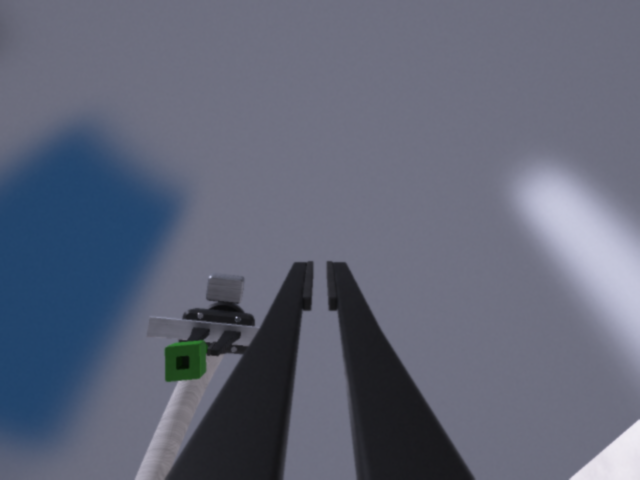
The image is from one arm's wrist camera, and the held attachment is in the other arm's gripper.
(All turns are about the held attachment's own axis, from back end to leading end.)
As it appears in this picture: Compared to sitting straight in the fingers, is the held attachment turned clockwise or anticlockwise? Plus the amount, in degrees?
Anticlockwise, 10 deg

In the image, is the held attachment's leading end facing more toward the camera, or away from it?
Toward

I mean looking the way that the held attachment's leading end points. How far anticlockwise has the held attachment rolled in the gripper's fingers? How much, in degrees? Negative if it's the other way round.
-10

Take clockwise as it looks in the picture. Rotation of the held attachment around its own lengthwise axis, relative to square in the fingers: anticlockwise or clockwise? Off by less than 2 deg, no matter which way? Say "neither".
Anticlockwise
